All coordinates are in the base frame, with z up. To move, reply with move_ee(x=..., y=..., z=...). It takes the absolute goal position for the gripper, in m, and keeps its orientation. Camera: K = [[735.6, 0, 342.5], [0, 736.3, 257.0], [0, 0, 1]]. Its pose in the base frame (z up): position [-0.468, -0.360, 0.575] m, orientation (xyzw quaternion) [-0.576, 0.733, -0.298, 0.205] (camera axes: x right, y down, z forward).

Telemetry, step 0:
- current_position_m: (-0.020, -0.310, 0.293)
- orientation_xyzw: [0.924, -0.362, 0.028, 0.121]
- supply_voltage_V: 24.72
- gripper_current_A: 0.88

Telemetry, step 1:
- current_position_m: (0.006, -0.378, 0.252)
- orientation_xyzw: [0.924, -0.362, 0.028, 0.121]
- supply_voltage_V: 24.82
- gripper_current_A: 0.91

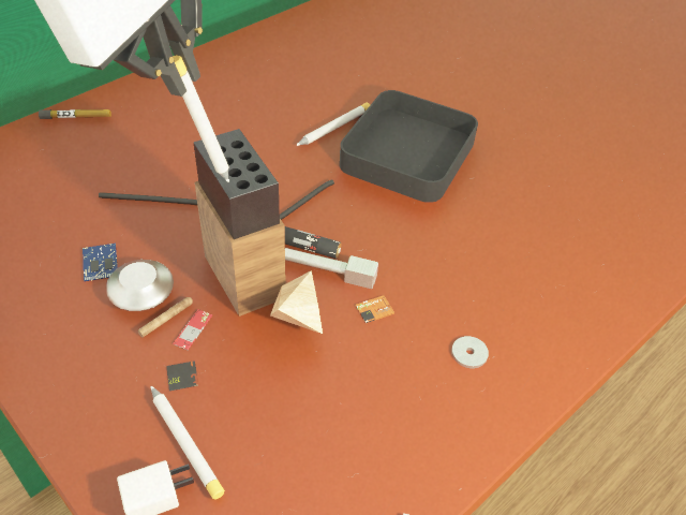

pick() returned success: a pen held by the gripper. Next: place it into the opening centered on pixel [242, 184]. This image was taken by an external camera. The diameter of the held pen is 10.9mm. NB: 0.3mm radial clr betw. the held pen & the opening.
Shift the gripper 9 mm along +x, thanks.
move_ee(x=0.015, y=-0.378, z=0.252)

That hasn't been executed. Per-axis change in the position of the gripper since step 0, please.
(0.026, -0.068, -0.041)

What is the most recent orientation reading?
[0.924, -0.362, 0.028, 0.121]

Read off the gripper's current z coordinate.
0.252
